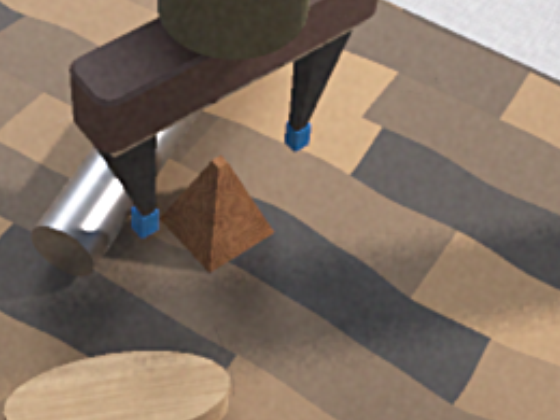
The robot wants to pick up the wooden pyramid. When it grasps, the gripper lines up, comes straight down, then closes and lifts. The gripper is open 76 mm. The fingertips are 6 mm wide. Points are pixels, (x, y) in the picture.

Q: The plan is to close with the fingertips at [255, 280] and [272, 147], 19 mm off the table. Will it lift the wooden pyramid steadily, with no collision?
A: No.
